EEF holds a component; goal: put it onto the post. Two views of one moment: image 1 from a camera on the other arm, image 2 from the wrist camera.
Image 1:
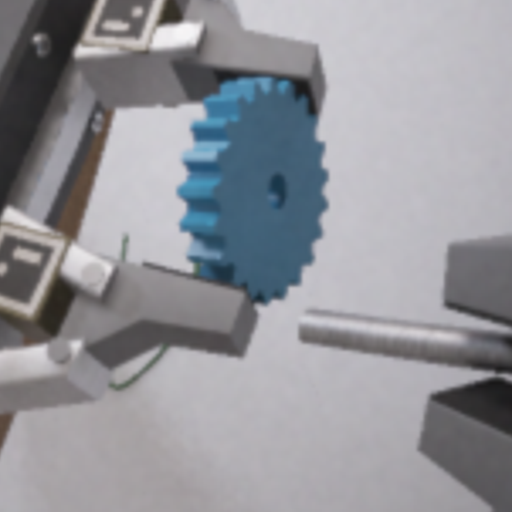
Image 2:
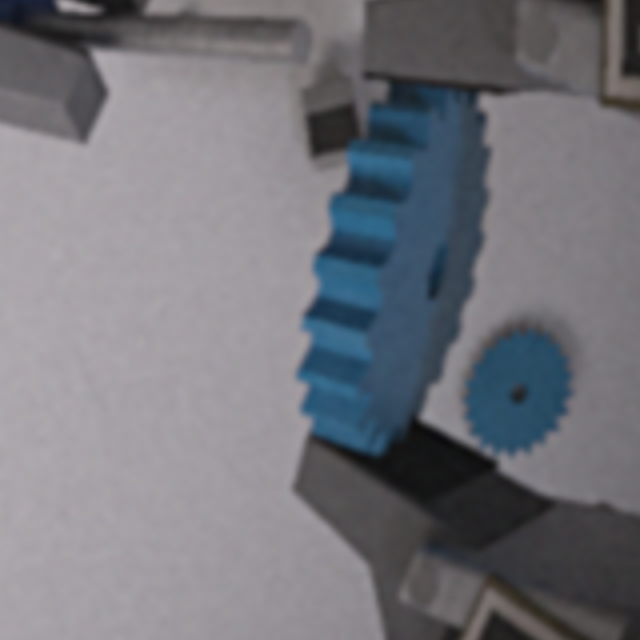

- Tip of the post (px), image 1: (306, 325)
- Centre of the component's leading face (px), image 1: (277, 191)
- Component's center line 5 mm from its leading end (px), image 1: (255, 191)
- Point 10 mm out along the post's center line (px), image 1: (258, 317)
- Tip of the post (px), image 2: (302, 42)
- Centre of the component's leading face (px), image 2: (381, 259)
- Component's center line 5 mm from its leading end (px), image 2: (417, 266)
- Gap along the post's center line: 14.3 mm
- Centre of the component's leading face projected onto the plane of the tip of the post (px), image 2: (283, 238)
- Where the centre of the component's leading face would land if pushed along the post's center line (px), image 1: (344, 192)
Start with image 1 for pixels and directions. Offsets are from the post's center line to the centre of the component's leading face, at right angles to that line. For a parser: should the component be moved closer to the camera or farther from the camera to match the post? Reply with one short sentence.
It should be moved closer to the camera.
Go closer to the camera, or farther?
Closer.
